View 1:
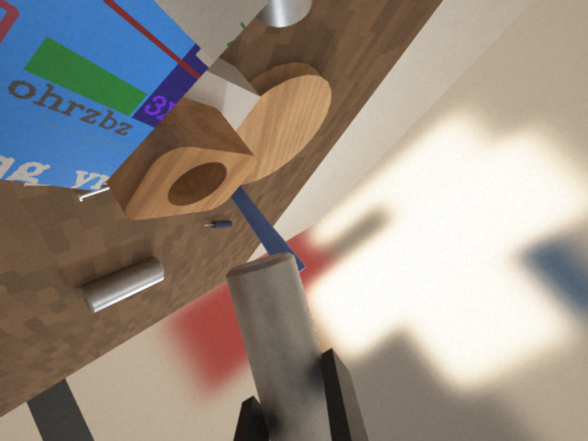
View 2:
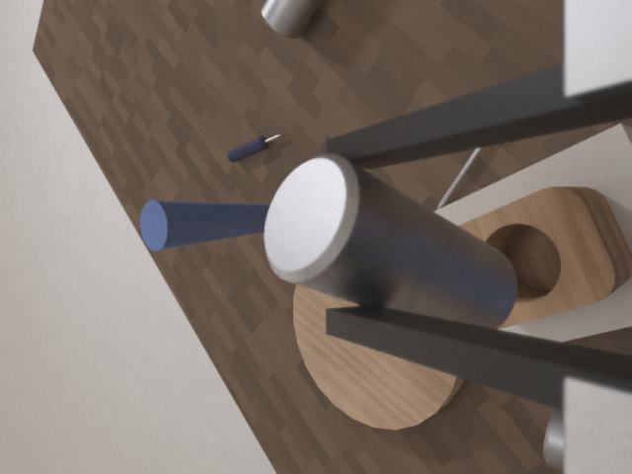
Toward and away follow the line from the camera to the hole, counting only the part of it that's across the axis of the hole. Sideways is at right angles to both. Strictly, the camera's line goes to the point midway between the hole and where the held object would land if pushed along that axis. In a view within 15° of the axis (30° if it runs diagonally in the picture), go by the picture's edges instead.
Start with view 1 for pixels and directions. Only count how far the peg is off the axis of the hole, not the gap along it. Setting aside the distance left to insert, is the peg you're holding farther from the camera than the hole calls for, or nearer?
Nearer
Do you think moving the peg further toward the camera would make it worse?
Yes
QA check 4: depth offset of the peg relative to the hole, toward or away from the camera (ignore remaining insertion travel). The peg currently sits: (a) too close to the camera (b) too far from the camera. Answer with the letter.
a
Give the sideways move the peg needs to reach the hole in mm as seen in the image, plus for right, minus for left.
-2 mm
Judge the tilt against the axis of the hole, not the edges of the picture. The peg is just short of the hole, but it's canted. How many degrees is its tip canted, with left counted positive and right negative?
-19°
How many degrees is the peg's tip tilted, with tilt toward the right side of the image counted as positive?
19°
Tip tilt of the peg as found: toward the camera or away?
As found, the tip is tilted 14° toward the camera.
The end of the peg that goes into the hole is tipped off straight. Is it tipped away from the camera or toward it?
toward
